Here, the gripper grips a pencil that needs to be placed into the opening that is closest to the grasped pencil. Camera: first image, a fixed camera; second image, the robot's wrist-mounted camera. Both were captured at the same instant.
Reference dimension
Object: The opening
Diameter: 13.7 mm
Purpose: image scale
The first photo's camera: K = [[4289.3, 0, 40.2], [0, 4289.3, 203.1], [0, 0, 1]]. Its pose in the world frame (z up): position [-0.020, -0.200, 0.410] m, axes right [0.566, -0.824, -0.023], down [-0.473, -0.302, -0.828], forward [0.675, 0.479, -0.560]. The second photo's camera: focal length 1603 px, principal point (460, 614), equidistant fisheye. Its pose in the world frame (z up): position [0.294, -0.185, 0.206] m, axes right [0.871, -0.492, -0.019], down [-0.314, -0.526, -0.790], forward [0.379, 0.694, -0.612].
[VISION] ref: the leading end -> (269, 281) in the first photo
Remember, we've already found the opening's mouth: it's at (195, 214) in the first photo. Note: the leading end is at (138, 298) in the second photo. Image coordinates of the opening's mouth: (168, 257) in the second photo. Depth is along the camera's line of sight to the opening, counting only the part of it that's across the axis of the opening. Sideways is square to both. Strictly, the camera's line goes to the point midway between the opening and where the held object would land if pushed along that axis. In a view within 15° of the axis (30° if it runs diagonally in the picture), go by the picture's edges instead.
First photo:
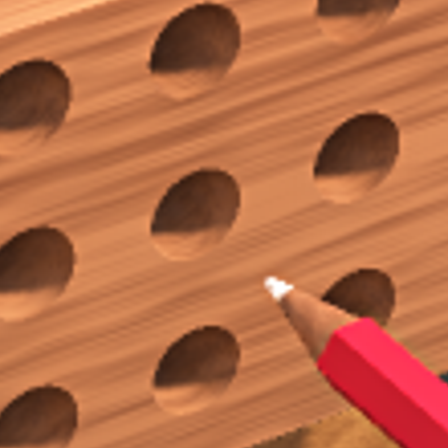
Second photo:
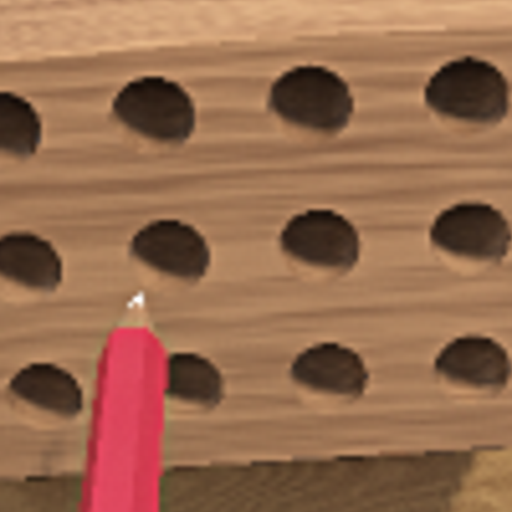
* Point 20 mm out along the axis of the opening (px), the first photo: (279, 290)
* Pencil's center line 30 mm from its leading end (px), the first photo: (412, 407)
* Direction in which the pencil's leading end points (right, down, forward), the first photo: [-0.54, -0.50, 0.68]
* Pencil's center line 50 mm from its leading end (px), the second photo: (120, 484)
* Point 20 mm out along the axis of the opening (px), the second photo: (158, 310)
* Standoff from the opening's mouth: 22 mm
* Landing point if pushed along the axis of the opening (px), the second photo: (152, 241)
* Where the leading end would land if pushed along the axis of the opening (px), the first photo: (179, 200)
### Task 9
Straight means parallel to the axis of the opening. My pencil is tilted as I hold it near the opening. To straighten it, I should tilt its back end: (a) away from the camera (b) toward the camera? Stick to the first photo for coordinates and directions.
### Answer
b
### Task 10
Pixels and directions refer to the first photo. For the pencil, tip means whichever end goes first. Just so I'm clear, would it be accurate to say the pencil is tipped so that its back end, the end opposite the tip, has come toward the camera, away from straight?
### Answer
No
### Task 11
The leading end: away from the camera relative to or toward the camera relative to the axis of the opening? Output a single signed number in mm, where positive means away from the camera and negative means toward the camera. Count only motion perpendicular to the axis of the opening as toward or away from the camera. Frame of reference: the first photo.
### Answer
-4
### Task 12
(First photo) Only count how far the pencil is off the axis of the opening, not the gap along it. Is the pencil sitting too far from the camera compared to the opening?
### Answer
No
